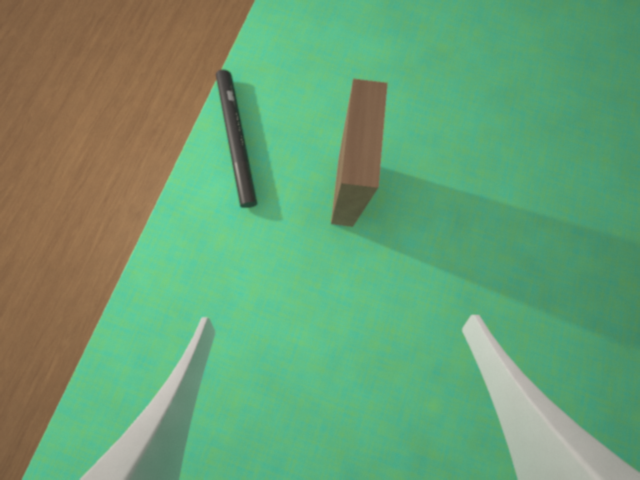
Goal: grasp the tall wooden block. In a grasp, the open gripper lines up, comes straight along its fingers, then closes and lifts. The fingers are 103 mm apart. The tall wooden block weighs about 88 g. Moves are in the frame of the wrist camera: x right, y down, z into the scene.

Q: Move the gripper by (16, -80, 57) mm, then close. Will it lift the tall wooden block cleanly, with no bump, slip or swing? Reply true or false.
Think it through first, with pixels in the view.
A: Open fingertips: (276, 166) and (440, 166)
Their height above the table: 88 mm
Way in: clear.
The fingers overlap it by 22 mm from their tips.
Width at the pads: 23 mm
Once gripped, the pads press on it head-on.
Weight: about 88 g
Center of mass: (353, 168)
The pads can hold that.
Answer: true
